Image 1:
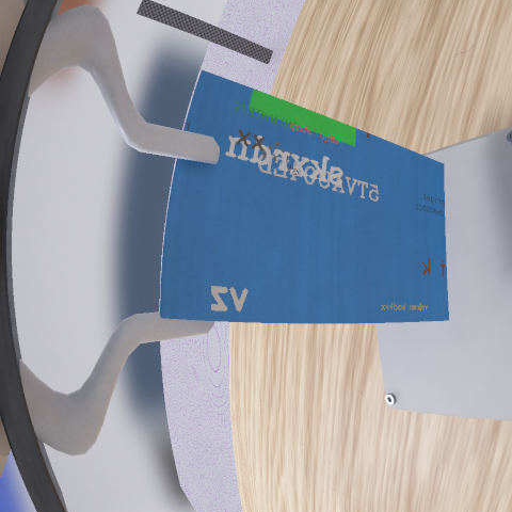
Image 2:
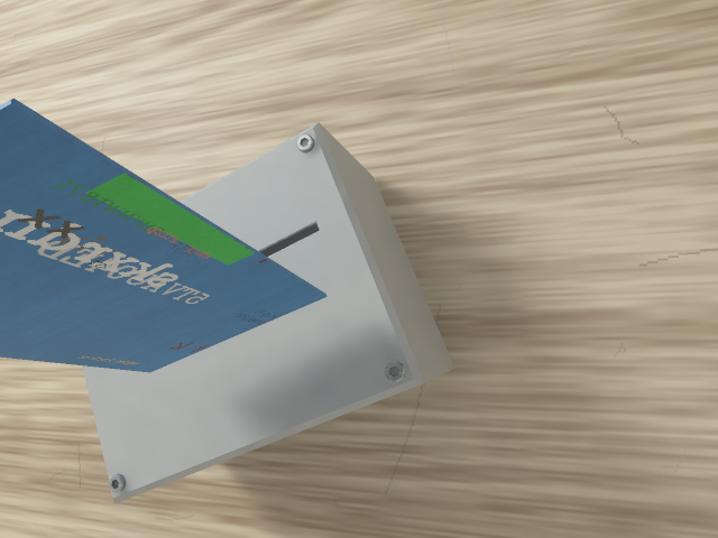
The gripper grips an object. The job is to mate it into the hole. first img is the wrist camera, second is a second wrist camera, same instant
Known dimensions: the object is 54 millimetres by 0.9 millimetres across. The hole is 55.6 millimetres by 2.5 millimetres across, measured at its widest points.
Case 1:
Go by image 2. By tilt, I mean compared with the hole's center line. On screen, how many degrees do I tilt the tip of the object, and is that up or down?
8°, up

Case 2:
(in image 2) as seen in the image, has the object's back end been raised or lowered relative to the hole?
it's been raised.

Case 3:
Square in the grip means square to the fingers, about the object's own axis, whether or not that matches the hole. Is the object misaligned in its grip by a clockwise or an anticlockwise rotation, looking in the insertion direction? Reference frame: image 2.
Anticlockwise

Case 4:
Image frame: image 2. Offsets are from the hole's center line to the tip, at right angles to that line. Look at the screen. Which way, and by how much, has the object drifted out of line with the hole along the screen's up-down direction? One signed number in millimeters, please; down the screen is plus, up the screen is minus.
+19.0 mm

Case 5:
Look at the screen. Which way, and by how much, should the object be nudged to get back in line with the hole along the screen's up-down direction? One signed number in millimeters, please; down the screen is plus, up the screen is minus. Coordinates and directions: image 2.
-19.0 mm

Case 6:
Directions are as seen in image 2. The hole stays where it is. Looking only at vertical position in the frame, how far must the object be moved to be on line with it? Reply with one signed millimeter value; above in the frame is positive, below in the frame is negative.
+19.0 mm

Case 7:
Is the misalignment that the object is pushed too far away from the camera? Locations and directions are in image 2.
No
